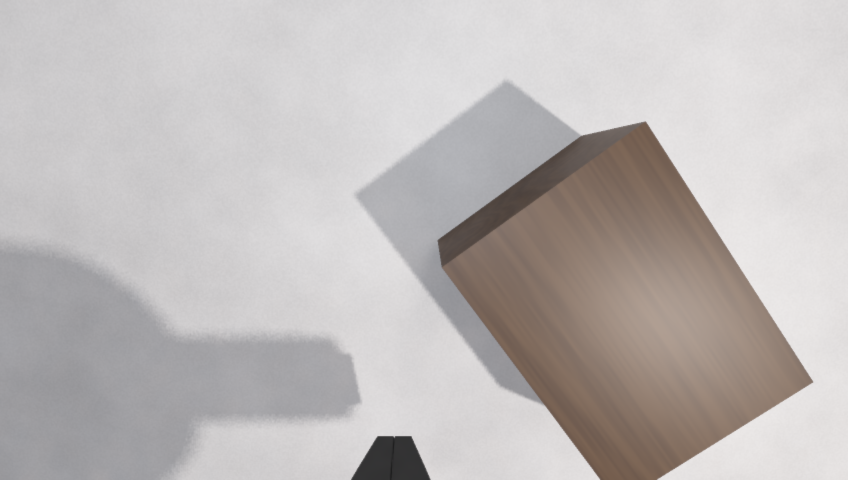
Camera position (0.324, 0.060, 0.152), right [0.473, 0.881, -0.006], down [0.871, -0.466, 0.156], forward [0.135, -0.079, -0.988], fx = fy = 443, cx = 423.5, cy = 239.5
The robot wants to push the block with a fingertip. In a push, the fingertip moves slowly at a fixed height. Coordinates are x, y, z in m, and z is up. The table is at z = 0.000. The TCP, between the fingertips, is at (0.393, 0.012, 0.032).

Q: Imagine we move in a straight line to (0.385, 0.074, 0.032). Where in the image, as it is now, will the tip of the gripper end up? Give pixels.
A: (572, 339)

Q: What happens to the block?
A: It slides along with almost no turn.
